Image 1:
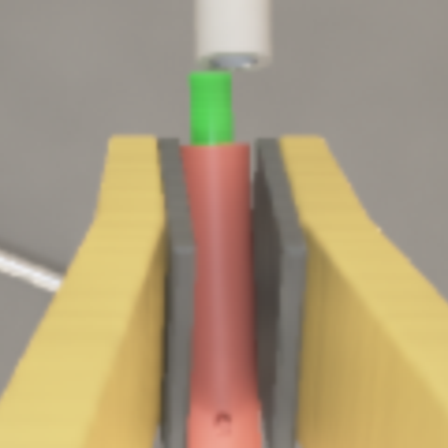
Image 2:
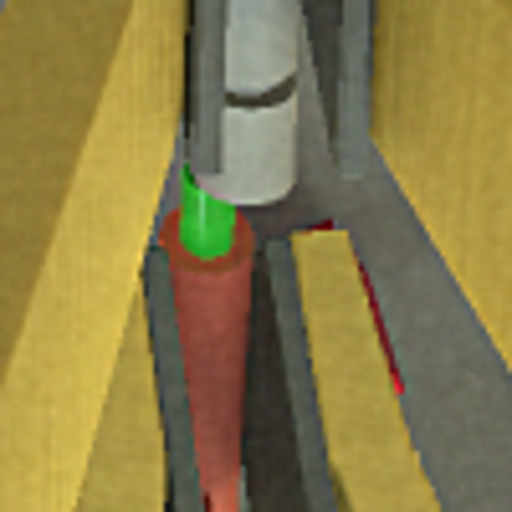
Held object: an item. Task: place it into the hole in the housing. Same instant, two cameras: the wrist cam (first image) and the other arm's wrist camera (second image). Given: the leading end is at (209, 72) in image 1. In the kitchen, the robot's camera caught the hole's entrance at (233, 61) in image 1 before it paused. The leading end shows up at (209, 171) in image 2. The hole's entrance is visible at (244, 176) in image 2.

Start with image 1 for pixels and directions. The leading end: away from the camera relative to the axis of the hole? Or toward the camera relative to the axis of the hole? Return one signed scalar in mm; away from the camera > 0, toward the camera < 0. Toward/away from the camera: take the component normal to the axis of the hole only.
1.7
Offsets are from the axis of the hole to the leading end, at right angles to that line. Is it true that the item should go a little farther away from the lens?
No
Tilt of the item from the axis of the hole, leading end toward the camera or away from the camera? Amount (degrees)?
toward, 13.6°
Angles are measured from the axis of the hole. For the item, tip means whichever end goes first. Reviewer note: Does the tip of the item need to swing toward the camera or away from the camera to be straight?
The tip needs to swing 13.6° away from the camera.
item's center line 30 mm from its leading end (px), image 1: (220, 382)
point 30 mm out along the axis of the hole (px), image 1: (243, 374)
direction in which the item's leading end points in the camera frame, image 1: [-0.02, -0.99, 0.14]
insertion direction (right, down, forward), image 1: [0.00, -0.93, 0.36]
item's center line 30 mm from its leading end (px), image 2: (196, 435)
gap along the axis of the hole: 0.6 mm
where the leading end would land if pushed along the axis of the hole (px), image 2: (210, 164)
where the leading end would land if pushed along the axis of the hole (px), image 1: (209, 66)
